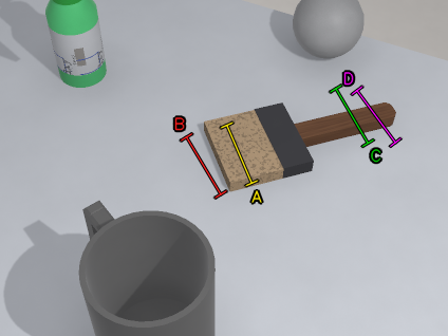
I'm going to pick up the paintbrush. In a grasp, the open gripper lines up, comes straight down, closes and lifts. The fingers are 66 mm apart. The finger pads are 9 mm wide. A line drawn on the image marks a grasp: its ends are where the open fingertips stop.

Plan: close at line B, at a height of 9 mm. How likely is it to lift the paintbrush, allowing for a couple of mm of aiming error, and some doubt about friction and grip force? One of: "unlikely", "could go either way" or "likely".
unlikely
